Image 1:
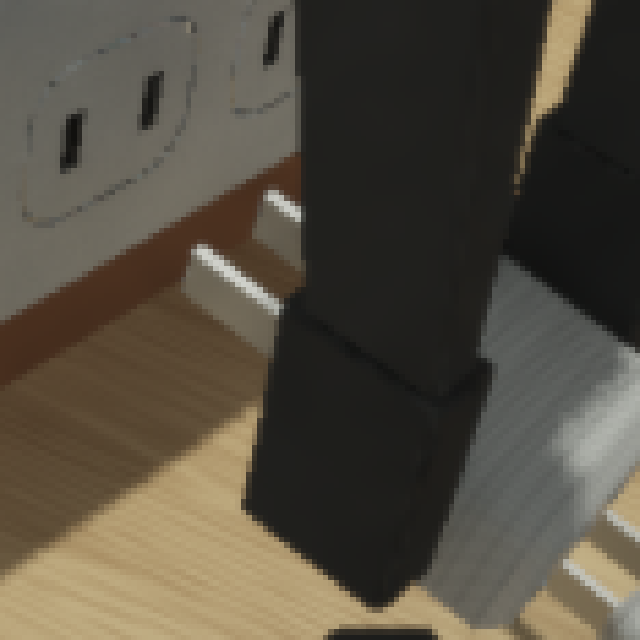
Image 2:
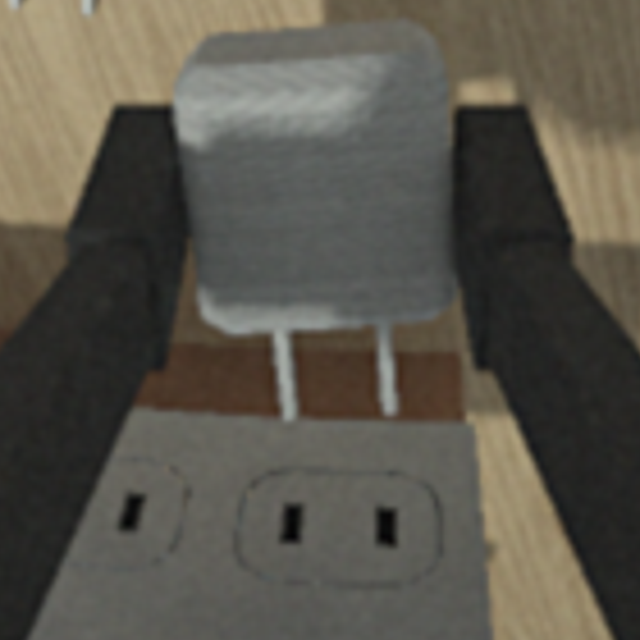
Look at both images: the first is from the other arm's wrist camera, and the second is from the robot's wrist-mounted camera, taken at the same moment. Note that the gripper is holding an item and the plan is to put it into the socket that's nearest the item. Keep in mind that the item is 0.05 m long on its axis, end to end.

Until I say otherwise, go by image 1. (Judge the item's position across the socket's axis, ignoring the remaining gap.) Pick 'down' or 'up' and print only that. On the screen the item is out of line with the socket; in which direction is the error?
down
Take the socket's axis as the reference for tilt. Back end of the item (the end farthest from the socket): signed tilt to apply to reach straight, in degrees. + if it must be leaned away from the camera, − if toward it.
-9°
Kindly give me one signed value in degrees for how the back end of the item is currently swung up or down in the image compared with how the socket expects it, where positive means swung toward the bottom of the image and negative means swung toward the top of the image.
+2°
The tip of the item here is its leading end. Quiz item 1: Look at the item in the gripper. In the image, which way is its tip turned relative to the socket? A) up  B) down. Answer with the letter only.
A
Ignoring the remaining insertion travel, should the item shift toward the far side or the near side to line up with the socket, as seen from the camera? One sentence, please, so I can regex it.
It should shift toward the near side.
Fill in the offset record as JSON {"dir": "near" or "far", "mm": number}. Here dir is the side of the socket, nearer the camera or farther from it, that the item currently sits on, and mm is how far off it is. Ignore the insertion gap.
{"dir": "far", "mm": 4}
